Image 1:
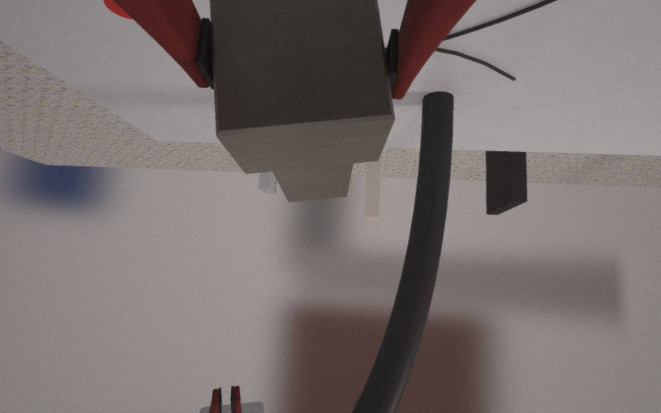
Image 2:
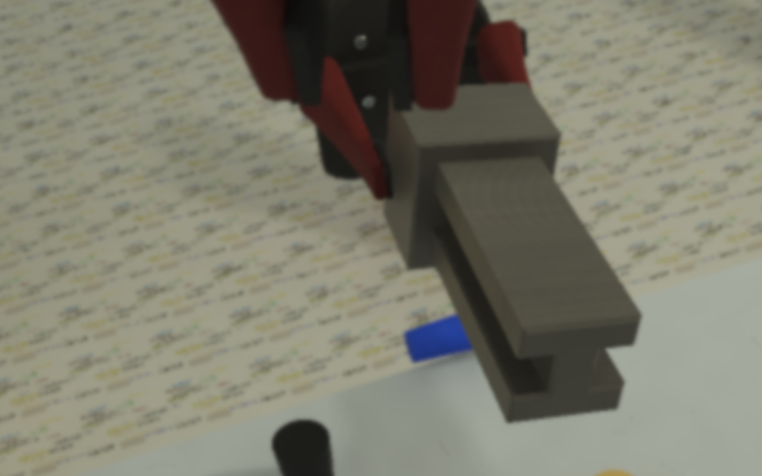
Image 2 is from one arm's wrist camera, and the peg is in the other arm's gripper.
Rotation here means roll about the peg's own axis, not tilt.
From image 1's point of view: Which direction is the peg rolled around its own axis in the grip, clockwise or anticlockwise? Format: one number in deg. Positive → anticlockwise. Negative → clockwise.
+10

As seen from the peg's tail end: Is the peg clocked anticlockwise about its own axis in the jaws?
Yes

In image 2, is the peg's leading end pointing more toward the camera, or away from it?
Toward

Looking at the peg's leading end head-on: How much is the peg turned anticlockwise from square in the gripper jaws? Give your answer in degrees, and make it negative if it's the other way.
-10
